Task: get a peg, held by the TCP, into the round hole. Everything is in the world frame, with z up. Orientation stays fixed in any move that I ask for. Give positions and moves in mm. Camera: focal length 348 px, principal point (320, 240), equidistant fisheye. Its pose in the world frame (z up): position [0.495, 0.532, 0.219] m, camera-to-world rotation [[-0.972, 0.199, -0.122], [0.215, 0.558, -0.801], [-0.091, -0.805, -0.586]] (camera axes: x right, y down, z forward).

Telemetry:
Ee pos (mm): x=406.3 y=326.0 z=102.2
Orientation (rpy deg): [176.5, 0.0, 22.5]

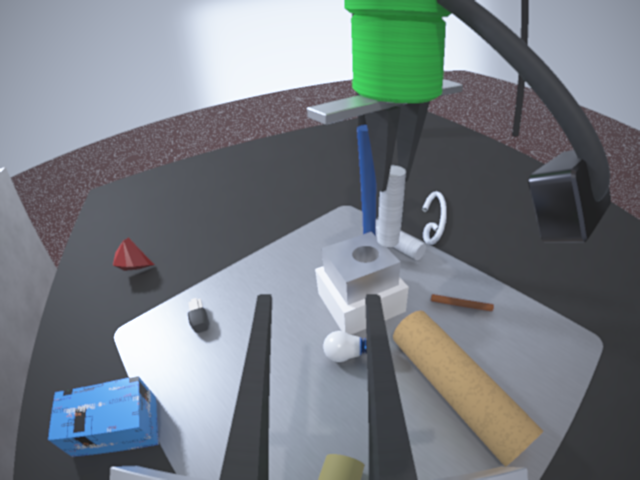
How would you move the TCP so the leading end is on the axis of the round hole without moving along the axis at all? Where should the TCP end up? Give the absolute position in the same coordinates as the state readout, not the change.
x=428.9 y=336.0 z=102.2
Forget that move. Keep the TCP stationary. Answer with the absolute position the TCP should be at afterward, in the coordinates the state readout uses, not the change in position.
x=406.3 y=326.0 z=102.2
